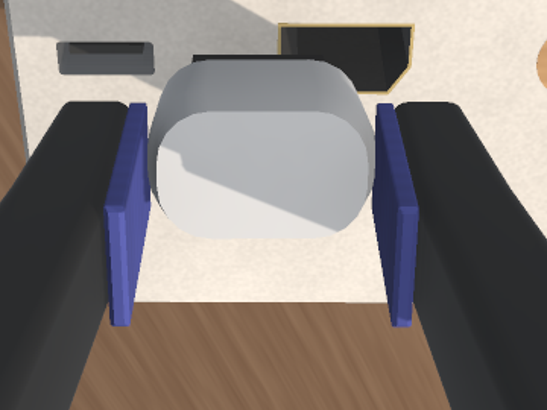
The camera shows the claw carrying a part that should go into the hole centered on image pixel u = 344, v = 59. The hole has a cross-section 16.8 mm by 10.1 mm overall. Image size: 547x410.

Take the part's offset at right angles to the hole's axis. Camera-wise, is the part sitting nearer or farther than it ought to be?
farther
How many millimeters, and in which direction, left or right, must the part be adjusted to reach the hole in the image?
11 mm, right
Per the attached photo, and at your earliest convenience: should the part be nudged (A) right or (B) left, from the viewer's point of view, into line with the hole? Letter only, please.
A
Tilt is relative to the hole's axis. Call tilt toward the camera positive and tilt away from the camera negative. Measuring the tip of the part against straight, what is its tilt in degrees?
-22°
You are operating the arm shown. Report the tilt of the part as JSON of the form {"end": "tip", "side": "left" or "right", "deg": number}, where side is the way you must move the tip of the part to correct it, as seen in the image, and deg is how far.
{"end": "tip", "side": "right", "deg": 2}
